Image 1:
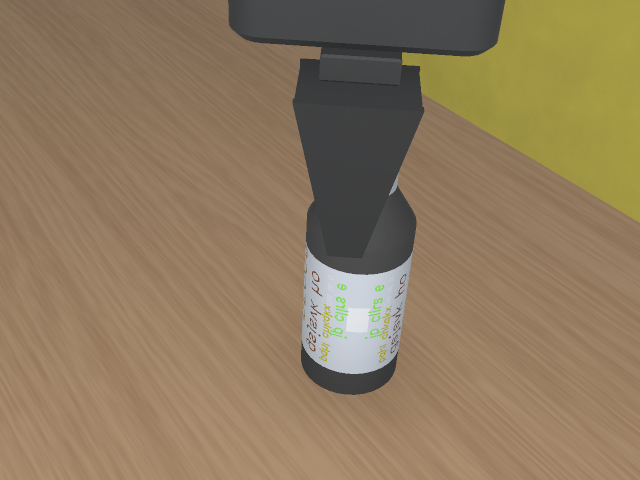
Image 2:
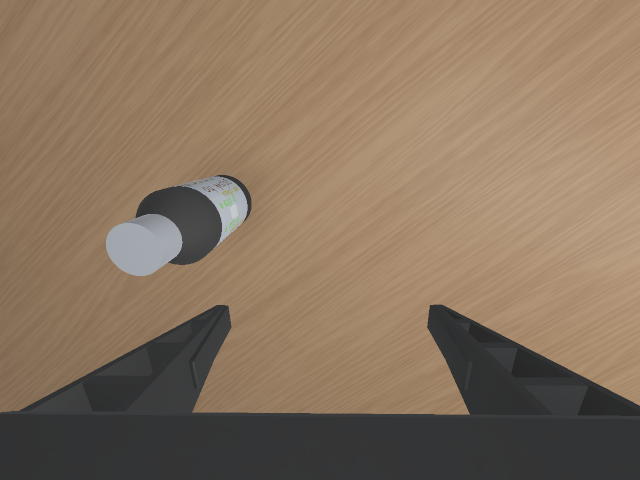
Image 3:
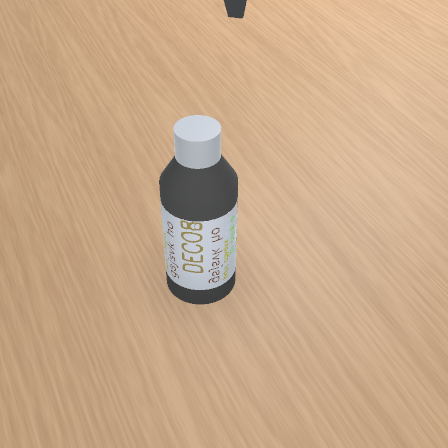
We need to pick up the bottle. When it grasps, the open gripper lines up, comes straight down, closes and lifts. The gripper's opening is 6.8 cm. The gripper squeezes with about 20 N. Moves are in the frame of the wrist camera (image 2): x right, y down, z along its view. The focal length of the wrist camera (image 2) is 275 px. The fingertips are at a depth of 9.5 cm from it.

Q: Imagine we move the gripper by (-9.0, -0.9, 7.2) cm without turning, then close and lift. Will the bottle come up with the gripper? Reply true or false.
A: false

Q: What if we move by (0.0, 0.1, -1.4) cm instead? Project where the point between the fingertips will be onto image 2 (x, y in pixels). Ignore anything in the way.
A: (329, 332)

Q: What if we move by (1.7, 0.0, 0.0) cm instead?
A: (378, 314)
